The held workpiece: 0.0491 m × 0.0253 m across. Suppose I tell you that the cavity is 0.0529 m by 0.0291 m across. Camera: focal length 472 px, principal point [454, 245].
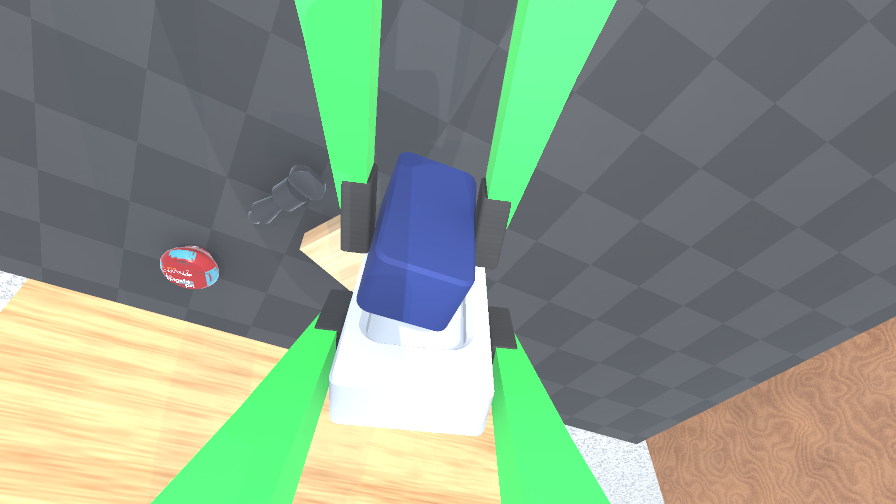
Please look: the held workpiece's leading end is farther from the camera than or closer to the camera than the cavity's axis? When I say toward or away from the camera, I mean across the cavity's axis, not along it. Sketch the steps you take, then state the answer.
Leading end at [410, 259], cavity at [422, 282]
Gap along the axis ≈ 12.6 mm
Pushed straight in, it lands at [407, 291]
Its miss has a component of 10.9 px closer to the camera
Scale that way ≈ 1.99 px/mm
Offset = 10.9 / 1.99 = 5.5 mm
Answer: closer

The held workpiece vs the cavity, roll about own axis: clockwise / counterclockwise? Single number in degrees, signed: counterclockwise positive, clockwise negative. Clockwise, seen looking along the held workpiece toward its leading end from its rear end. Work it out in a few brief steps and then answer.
Across its leading end, its midline runs from [372, 247] to [447, 270]
Matched to the cavity, that would run from [372, 247] to [447, 270]
So it's rolled about 0°
Answer: 0

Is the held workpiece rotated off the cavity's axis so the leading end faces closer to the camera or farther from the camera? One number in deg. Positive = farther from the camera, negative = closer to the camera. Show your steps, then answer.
If it were straight, the held workpiece would be seen about 54° from end-on
It's seen about 47° from end-on
Its rear end leans 54 - 47 = 7° closer to the camera, so its leading end points farther from the camera
Answer: 7

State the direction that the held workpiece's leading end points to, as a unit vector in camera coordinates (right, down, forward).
[-0.37, 0.69, 0.63]

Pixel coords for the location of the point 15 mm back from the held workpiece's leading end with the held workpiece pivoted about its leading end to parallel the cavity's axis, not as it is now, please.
[415, 216]

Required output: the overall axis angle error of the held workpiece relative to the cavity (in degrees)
16
